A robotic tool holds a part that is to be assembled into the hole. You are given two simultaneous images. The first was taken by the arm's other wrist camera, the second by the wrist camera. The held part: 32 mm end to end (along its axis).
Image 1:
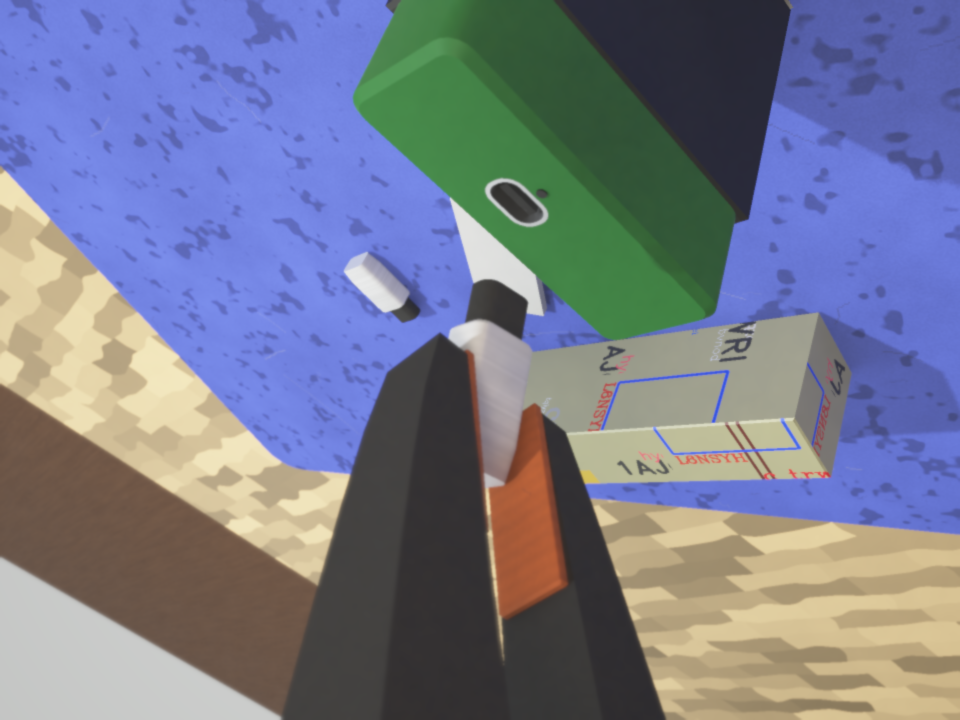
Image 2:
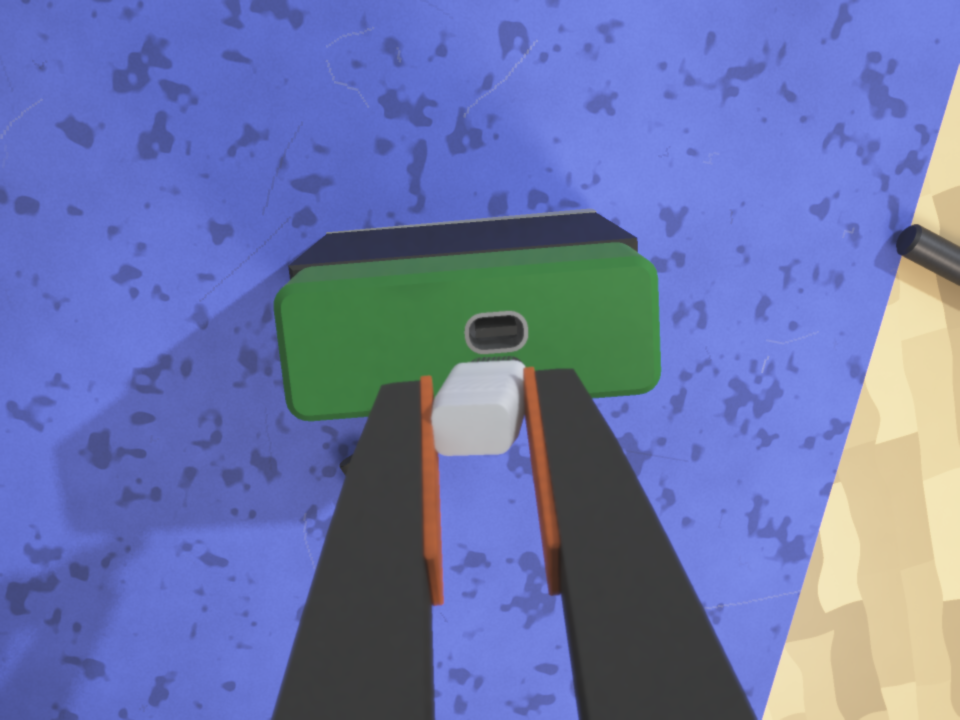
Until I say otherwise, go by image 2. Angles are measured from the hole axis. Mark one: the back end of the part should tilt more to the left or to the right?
right
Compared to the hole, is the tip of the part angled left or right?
Right.
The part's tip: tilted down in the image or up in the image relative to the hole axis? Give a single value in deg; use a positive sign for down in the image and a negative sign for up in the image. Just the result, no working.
-1
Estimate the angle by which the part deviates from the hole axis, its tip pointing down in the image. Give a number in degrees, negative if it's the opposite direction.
-1
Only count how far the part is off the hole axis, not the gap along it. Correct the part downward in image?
No
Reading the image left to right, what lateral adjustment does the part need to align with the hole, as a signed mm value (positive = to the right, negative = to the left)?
+0.9 mm
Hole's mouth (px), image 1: (516, 203)
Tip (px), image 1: (500, 293)
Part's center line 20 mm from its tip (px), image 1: (479, 402)
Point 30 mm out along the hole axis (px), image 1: (468, 338)
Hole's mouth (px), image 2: (496, 332)
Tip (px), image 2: (496, 372)
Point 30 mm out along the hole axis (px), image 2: (503, 369)
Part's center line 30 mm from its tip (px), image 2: (473, 425)
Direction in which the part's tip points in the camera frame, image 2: [0.13, -0.25, 0.96]
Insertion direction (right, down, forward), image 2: [-0.02, -0.24, 0.97]
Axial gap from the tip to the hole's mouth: 2.07 cm
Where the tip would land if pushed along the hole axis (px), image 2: (492, 347)
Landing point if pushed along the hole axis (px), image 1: (532, 201)
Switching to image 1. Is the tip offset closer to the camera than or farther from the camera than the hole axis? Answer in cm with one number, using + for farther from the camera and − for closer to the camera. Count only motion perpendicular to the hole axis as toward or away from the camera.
-0.18
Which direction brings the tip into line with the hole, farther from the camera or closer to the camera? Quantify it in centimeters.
Farther, 0.18 cm
